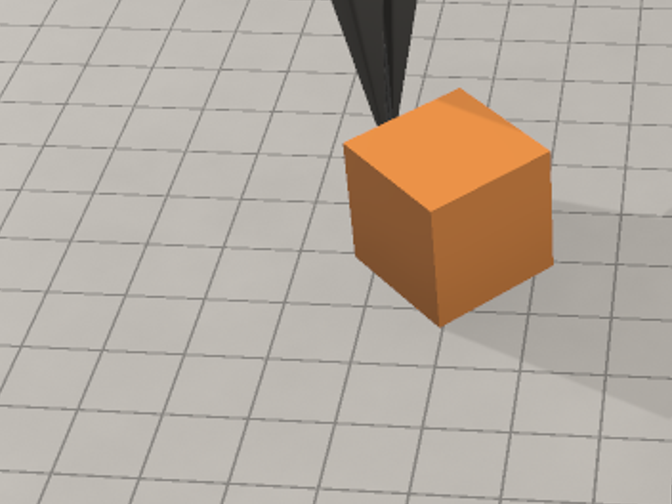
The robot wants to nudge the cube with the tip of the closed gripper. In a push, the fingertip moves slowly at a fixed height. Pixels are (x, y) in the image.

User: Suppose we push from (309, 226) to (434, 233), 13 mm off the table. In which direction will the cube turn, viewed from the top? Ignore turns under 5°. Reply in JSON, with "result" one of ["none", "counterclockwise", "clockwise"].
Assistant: {"result": "none"}
